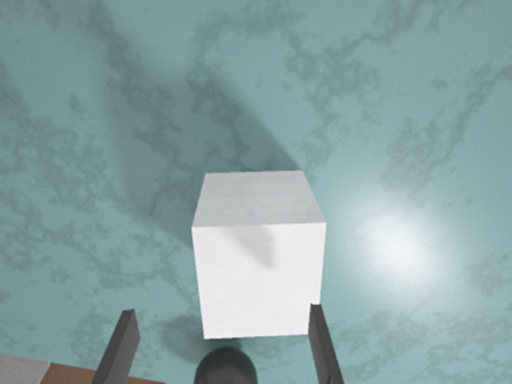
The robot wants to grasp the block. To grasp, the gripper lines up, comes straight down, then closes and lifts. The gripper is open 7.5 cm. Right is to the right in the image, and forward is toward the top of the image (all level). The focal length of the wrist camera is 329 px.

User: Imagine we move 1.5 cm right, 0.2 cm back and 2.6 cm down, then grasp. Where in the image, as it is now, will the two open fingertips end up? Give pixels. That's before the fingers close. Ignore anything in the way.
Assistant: (183, 285) and (328, 281)

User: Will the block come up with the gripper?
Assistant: Yes

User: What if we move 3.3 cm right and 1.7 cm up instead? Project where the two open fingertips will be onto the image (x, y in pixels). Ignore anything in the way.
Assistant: (209, 354) and (397, 347)

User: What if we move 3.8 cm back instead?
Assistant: (149, 380) and (303, 374)
